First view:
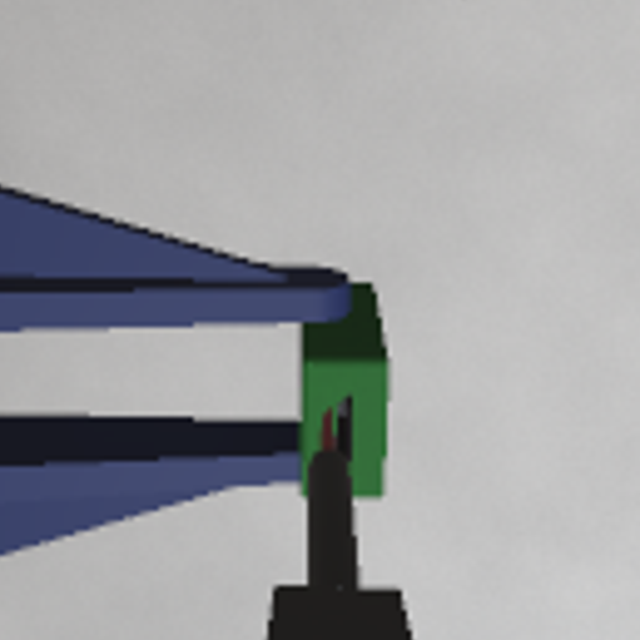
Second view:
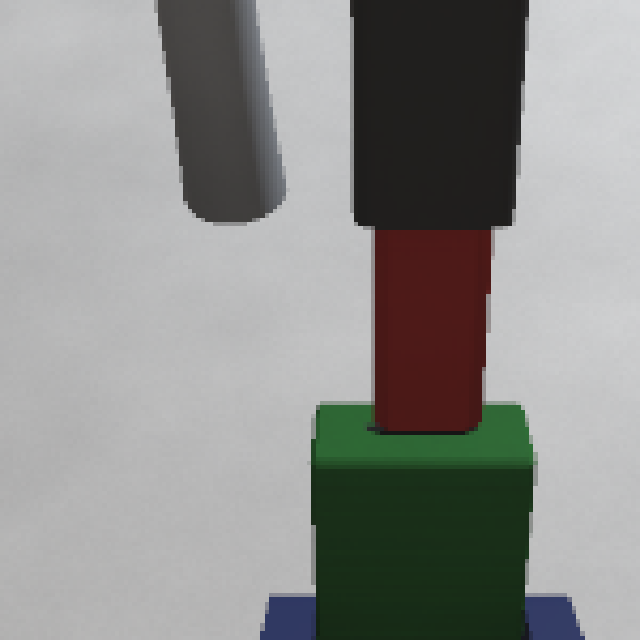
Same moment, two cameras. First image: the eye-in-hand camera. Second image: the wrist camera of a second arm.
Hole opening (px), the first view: (344, 432)
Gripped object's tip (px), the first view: (326, 439)
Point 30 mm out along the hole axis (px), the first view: (353, 546)
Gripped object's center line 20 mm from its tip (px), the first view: (329, 512)
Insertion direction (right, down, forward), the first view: [-0.01, -0.45, 0.89]
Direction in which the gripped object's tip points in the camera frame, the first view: [0.00, -0.45, 0.89]
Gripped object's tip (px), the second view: (427, 427)
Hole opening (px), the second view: (421, 430)
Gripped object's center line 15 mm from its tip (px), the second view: (433, 240)
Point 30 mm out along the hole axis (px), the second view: (431, 30)
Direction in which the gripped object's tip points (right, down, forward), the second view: [0.00, 0.84, 0.54]
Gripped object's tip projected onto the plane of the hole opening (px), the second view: (427, 443)
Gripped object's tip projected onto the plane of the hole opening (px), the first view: (325, 434)

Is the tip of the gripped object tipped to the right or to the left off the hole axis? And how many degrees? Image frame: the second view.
0°

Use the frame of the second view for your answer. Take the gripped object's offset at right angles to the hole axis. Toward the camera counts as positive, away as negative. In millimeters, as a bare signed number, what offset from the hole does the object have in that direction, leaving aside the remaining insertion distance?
2
